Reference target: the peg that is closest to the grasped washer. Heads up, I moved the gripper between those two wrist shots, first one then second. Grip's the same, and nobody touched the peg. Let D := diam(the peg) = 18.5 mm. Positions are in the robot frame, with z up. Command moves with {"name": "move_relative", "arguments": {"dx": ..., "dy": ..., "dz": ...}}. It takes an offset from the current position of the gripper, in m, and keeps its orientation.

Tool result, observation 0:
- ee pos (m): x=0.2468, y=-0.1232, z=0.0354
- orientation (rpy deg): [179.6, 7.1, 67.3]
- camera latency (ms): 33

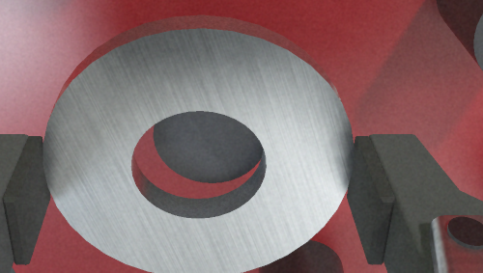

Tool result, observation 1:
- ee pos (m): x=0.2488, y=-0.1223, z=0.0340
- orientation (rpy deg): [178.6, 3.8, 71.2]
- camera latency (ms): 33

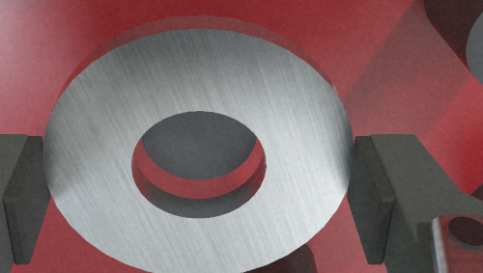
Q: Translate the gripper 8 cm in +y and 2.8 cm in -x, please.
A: {"name": "move_relative", "arguments": {"dx": -0.0280, "dy": 0.0800, "dz": 0.0000}}
